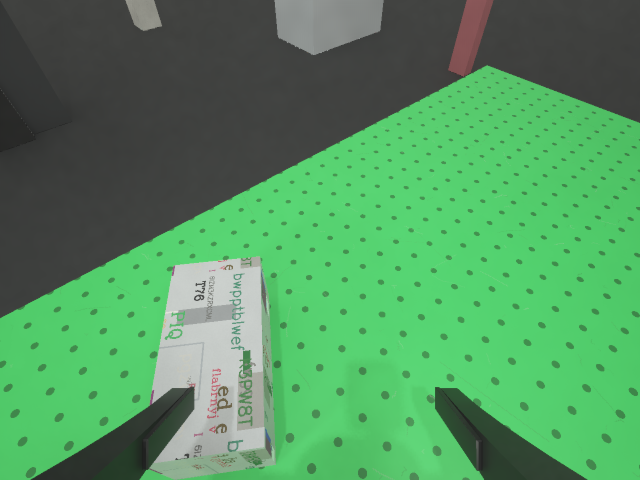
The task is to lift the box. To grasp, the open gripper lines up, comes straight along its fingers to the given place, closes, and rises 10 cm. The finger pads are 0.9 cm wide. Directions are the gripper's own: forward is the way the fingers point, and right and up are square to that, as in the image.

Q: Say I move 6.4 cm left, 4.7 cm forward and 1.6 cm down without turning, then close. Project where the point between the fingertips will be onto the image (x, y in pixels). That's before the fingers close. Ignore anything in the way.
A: (198, 389)

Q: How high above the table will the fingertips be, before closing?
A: 5.3 cm

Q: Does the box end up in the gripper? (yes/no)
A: yes

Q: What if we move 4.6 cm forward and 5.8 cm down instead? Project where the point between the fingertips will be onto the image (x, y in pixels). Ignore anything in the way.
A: (316, 467)

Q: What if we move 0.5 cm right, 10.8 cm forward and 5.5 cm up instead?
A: (324, 253)

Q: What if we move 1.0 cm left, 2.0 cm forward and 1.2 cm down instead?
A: (294, 403)

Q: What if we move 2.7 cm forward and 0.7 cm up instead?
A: (315, 357)

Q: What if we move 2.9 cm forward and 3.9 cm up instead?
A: (315, 291)

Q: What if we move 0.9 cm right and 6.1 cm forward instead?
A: (333, 351)

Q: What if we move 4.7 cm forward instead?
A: (316, 359)

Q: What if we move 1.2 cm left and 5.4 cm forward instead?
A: (294, 354)
